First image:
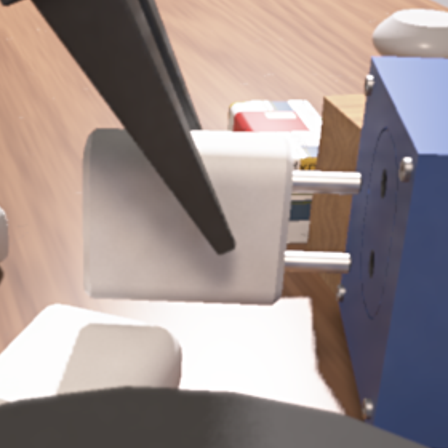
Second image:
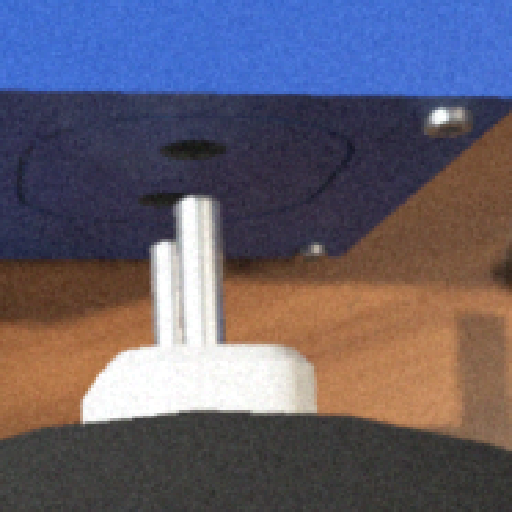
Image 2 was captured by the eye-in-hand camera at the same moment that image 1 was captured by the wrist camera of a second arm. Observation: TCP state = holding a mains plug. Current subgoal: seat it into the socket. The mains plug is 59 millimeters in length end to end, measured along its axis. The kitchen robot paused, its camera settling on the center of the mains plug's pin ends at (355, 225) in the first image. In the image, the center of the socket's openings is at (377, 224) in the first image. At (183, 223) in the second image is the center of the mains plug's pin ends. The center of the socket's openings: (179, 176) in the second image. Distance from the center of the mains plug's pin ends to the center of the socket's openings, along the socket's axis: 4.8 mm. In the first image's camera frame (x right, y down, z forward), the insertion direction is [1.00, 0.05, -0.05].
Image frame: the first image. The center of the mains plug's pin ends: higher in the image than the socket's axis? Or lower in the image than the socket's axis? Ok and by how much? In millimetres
Lower, 0.3 mm
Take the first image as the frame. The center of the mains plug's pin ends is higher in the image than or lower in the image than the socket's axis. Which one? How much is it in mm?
Lower, 0.3 mm
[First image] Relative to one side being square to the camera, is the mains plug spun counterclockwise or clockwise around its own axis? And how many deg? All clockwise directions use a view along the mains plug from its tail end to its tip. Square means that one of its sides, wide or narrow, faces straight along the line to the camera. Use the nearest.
Clockwise, 24°
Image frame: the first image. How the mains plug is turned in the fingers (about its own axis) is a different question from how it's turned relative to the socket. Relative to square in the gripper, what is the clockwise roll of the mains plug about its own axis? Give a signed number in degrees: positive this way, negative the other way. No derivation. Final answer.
9
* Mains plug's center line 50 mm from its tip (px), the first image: (125, 216)
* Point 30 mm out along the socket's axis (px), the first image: (239, 218)
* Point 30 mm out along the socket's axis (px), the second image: (190, 469)
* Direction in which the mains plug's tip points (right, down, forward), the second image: [-0.04, -0.99, 0.16]
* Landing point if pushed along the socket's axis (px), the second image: (181, 177)
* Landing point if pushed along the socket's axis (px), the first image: (377, 226)
